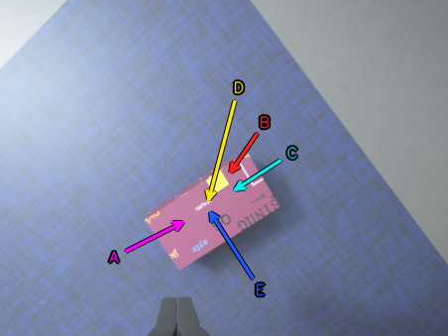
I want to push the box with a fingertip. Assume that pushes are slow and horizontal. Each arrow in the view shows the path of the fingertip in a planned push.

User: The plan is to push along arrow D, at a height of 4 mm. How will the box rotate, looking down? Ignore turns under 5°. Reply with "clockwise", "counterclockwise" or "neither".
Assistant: clockwise
